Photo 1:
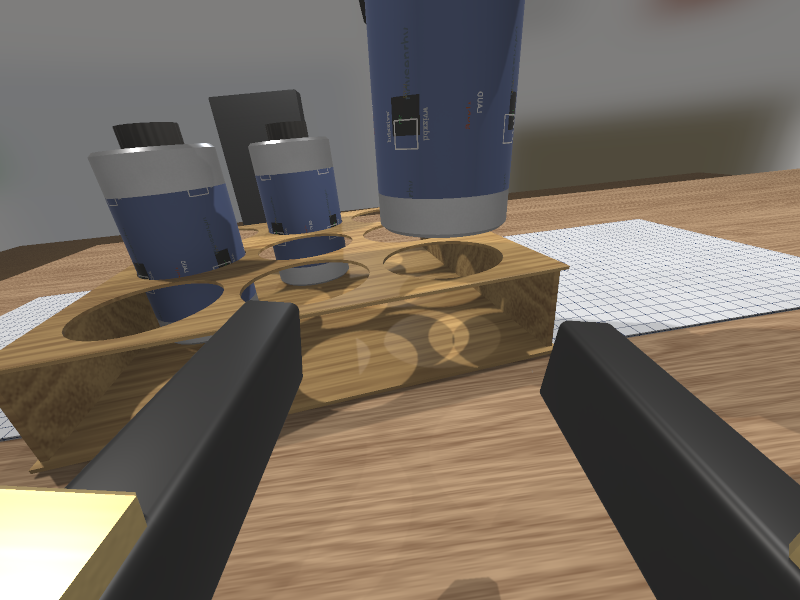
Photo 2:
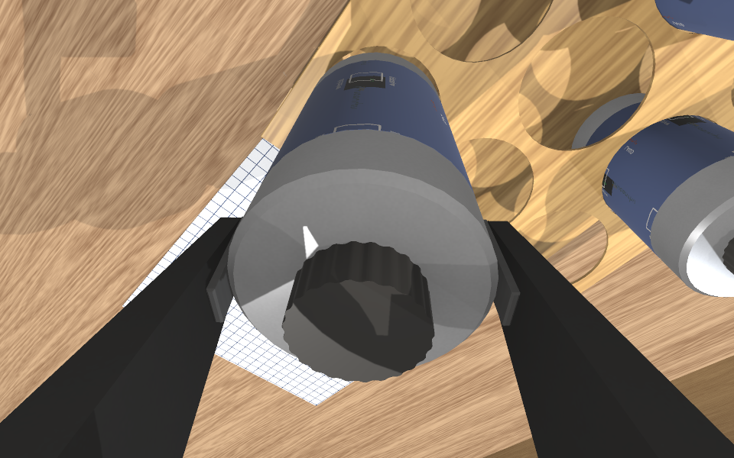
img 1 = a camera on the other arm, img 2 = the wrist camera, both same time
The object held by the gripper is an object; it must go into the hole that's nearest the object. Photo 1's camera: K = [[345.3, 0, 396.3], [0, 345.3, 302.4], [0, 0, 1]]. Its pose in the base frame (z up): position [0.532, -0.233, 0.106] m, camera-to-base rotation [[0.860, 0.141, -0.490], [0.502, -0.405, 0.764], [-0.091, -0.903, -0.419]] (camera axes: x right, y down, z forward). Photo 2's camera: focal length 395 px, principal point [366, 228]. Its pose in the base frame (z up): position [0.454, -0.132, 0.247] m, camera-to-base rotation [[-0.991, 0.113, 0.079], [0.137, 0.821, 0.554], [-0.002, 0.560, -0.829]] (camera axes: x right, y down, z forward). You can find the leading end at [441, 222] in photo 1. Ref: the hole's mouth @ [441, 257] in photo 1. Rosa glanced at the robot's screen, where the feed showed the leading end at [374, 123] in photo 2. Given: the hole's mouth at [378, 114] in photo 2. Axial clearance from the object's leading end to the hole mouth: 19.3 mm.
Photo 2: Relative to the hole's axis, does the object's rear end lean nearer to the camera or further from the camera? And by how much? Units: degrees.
Further, 1°
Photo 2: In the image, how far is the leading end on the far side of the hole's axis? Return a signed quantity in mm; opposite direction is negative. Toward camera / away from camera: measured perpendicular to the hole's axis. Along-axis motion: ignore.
-1.9
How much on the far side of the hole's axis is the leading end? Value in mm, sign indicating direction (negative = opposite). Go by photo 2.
-1.9
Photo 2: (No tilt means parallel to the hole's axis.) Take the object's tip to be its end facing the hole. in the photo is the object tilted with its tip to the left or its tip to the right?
right
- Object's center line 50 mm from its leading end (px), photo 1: [442, 111]
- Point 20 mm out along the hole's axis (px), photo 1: [440, 220]
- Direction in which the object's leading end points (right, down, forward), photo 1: [0.05, 0.90, 0.43]
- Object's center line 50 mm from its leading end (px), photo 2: [370, 172]
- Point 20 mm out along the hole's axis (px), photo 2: [378, 127]
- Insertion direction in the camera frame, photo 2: [0.00, -0.56, 0.83]
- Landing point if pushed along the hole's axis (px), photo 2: [373, 110]
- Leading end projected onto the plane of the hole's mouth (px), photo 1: [443, 258]
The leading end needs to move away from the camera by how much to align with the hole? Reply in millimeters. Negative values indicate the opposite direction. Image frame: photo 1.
2.6
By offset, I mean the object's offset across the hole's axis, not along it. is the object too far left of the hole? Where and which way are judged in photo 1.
no
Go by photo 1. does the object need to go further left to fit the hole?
yes
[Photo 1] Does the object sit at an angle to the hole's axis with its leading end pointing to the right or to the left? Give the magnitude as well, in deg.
Left, 2°
